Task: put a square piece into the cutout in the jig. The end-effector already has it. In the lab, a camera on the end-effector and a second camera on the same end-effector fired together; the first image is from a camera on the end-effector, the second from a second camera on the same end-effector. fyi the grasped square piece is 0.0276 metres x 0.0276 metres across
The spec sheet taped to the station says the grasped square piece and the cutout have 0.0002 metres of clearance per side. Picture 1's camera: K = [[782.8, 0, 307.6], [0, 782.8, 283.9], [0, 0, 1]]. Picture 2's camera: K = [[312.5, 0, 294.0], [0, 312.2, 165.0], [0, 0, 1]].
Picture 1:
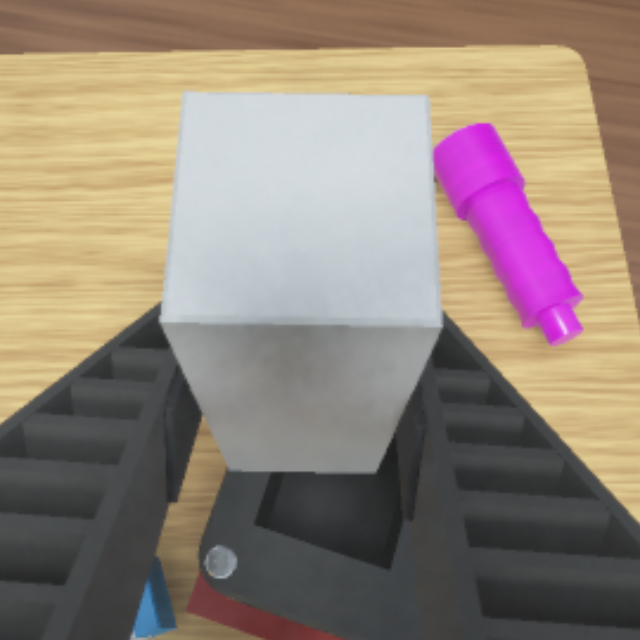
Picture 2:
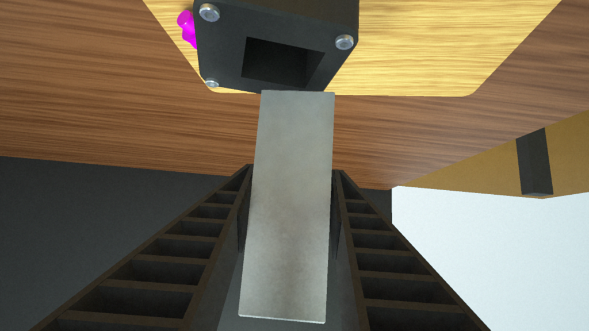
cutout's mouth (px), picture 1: (341,478)
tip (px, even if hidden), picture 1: (303,401)
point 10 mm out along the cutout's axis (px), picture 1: (344,469)
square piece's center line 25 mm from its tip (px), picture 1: (303,362)
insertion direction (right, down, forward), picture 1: [0.00, 0.40, 0.92]
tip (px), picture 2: (299,105)
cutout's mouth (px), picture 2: (279,65)
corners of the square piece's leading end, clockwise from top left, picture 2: (263,89), (333,91), (329,119), (272,117)
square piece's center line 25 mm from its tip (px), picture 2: (295,163)
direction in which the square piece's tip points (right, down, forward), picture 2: [0.07, -0.97, 0.24]
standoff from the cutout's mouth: 10.4 mm
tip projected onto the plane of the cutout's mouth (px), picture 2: (301,83)
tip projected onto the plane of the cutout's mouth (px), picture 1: (303,415)
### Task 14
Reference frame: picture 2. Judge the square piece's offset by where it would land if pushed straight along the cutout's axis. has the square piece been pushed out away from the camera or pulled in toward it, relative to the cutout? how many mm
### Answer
pushed out away from the camera, 11.9 mm
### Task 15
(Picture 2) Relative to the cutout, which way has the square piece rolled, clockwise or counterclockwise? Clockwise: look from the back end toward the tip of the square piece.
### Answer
counterclockwise
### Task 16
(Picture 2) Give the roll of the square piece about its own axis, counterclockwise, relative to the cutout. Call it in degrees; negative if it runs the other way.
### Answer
17.0
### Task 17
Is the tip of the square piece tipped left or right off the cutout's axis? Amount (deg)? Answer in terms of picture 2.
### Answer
0.0 degrees
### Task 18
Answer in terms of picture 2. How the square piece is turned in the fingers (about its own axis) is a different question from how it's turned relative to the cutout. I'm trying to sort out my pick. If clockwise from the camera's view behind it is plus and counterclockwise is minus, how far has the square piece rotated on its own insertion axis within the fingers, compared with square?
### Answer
-3.1°
